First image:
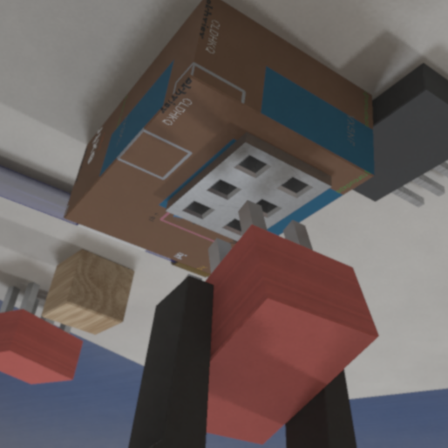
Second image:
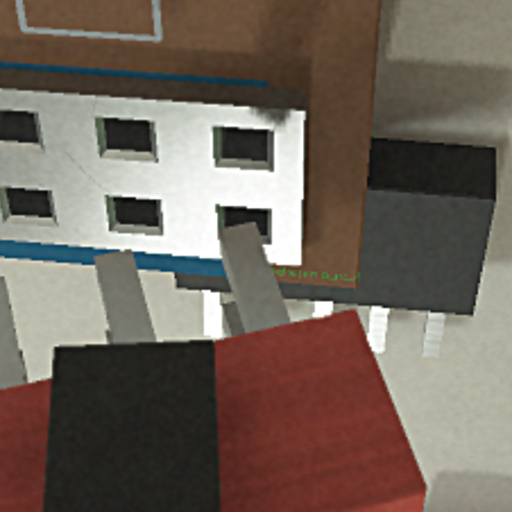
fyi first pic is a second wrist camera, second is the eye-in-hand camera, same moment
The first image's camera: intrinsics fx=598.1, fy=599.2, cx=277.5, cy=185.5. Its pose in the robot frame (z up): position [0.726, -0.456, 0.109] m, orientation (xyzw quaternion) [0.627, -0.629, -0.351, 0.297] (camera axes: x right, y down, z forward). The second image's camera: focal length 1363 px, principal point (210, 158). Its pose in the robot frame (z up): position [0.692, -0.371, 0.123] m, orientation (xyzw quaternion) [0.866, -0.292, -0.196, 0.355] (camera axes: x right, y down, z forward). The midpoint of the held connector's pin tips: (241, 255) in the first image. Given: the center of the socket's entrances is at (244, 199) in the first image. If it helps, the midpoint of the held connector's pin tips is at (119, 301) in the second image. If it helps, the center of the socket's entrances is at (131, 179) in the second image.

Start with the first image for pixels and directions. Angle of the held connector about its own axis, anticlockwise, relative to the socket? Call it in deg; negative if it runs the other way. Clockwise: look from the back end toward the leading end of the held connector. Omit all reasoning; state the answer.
0.0
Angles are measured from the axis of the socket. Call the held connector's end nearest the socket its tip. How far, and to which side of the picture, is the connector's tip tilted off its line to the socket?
11.8° to the left
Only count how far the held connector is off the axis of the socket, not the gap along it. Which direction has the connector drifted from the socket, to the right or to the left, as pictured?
It has drifted to the right.
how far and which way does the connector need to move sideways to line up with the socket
0.9 mm left
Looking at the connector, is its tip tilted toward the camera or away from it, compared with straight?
away
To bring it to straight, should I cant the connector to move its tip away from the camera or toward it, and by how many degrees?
Tip toward the camera, 18.6°
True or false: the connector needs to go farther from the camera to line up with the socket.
True
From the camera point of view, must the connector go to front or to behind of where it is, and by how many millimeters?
To behind, 1.4 mm
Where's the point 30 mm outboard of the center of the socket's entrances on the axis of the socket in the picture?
(230, 315)
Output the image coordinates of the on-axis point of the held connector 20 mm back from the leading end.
(254, 324)
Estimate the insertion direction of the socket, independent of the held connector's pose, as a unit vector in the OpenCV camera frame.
[0.07, -0.81, 0.58]
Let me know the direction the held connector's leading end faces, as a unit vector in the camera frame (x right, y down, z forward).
[-0.17, -0.60, 0.78]
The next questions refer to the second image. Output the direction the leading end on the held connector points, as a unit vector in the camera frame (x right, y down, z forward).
[-0.25, -0.72, 0.65]
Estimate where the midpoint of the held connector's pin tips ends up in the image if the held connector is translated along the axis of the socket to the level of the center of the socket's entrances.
(146, 180)
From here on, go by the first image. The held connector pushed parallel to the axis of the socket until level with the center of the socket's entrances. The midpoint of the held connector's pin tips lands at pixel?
(248, 196)
